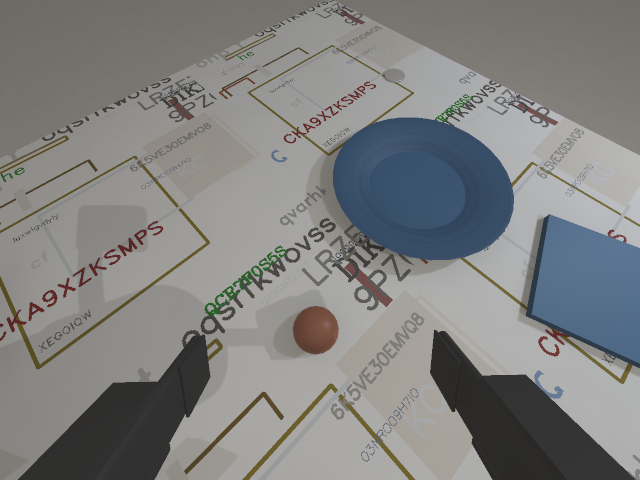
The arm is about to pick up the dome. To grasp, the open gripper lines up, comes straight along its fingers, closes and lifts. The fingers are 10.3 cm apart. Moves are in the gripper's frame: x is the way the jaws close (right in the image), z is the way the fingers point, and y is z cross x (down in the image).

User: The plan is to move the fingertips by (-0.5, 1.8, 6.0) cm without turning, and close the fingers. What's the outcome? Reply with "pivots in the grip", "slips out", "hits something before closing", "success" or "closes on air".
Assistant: slips out

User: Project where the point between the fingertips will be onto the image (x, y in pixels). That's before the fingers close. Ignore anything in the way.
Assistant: (312, 320)

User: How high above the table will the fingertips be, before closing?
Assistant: 1.7 cm
